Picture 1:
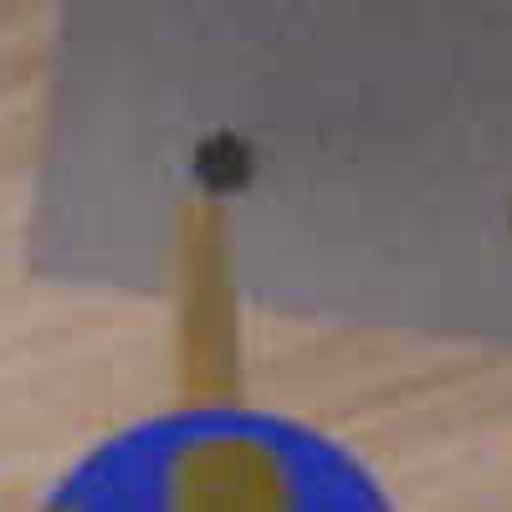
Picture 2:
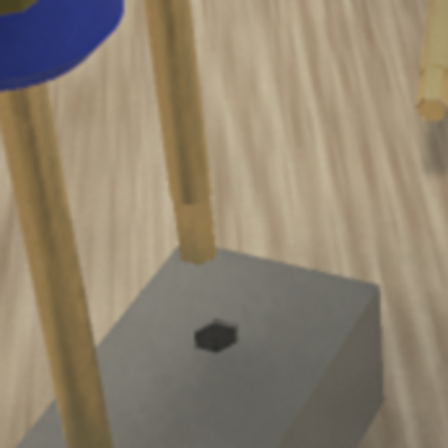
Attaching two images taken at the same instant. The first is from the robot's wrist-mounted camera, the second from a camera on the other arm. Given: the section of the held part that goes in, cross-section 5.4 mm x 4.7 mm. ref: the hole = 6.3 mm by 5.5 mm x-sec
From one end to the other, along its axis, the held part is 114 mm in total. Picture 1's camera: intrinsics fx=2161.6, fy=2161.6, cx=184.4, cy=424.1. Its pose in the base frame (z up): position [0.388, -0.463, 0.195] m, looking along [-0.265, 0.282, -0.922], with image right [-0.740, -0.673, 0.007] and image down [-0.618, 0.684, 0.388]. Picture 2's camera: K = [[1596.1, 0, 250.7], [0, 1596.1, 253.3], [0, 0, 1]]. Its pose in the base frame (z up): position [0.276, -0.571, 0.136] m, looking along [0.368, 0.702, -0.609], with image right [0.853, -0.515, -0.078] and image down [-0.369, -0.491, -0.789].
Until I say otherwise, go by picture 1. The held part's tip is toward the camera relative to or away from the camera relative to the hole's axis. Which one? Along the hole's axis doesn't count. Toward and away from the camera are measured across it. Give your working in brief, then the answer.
Picture 1: leading end at (200, 221), hole at (224, 165)
Picture 2: leading end at (198, 254), hole at (214, 335)
Let g be the gap along the axis, d the offset away from picture 1's camera, and s the offset to the right in picture 1
s ≈ -2.6 mm
In picture 1 it looks 4.8 mm out along the axis: 0.28 g + 0.96 d + 0.02 s = 4.8
In picture 2 it looks 10.6 mm out along the axis: 0.76 g + 0.2 d - 0.61 s = 10.6
Solving: g = 11.4 mm, d = 1.7 mm
=> Away

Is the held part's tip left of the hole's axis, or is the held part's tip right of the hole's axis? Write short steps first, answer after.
Leading end at (200, 221), hole at (224, 165)
Gap along the axis ≈ 11.4 mm
Pushed straight in, it lands at (198, 185)
Its miss has a component of 27.2 px left
Scale that way ≈ 10.67 px/mm
Offset = 27.2 / 10.67 = 2.5 mm
=> Left
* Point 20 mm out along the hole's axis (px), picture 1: (230, 230)
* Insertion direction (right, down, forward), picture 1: [-0.01, -0.39, 0.92]
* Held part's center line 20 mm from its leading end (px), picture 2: (182, 125)
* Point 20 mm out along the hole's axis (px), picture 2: (200, 213)
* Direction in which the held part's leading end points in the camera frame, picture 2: [0.08, 0.79, 0.61]
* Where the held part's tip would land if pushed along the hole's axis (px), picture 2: (206, 321)
